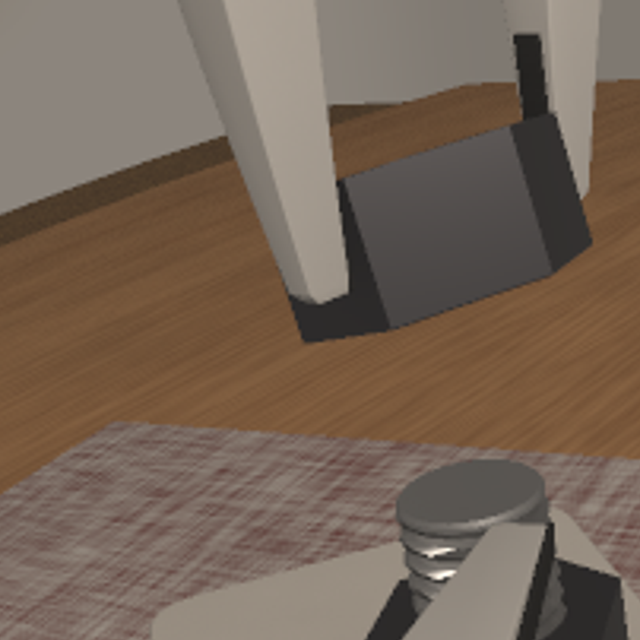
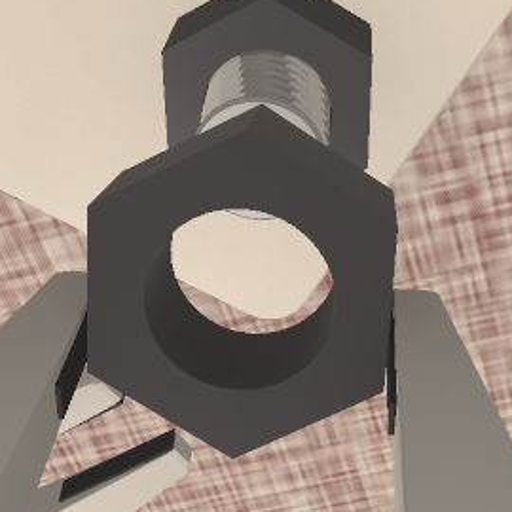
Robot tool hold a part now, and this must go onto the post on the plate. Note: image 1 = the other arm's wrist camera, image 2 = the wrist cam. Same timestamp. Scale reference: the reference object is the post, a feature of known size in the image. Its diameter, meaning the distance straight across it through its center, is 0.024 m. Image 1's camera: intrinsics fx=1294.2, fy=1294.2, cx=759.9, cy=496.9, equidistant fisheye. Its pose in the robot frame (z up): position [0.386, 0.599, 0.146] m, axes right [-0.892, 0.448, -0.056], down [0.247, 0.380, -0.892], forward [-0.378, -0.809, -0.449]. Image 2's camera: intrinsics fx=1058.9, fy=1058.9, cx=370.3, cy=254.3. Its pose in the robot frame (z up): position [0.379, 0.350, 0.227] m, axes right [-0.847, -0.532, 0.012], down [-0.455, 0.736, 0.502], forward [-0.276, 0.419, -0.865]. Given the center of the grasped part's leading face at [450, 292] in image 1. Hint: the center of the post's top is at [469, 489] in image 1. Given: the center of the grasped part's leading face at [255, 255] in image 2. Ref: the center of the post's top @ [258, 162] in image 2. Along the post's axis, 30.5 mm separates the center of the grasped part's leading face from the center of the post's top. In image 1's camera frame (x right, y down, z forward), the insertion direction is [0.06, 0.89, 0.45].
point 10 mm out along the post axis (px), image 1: [459, 428]
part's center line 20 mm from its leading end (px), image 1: [409, 159]
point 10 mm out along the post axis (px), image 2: [253, 188]
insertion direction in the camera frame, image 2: [-0.01, -0.50, 0.86]
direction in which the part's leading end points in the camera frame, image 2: [-0.01, -0.29, 0.96]
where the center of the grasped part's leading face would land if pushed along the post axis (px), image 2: [269, 165]
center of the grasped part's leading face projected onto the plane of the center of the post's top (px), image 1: [480, 485]
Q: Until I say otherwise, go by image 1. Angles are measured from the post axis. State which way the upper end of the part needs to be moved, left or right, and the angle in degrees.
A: Right, 9 degrees
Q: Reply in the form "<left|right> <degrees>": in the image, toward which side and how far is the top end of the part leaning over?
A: left 9
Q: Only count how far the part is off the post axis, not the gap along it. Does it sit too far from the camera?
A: Yes.
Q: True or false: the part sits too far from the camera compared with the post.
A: True
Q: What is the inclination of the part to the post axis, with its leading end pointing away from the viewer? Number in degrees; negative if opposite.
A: -10
